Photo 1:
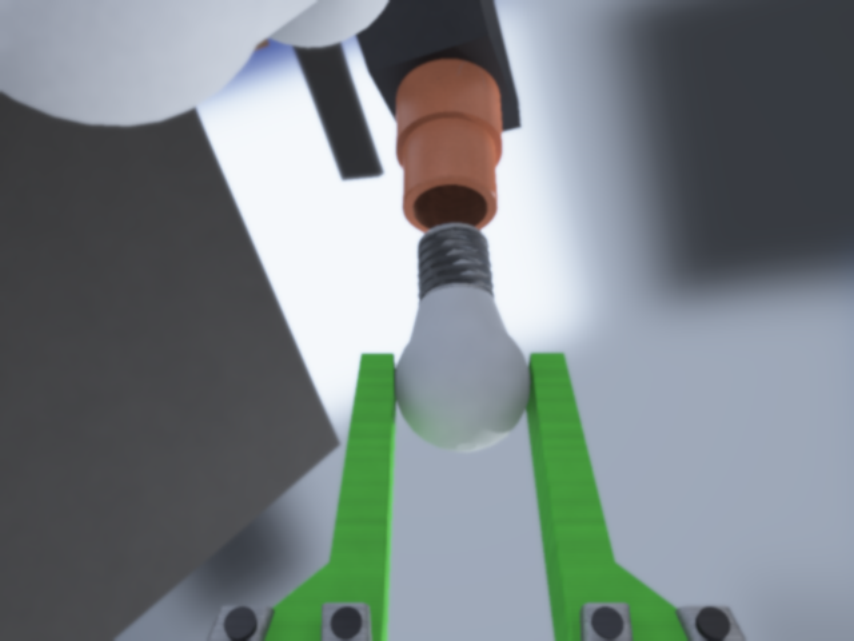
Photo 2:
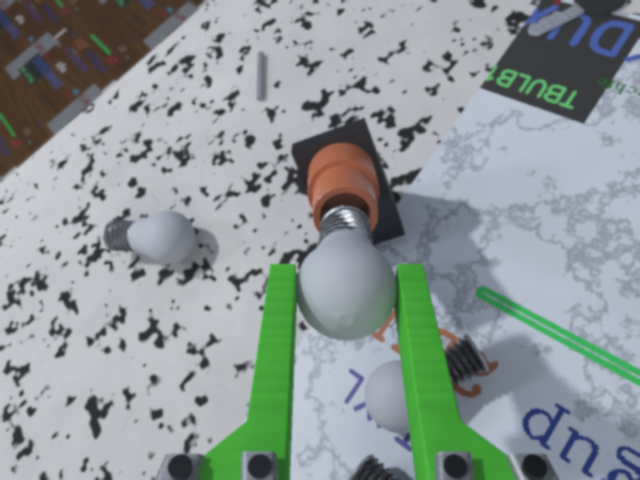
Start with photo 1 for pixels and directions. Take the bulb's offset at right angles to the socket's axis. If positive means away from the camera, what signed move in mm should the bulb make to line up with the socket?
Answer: -0.7 mm

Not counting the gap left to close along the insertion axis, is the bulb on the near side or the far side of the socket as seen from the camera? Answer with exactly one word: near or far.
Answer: far

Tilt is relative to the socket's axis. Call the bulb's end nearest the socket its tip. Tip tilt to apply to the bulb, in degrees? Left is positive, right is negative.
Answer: -2°
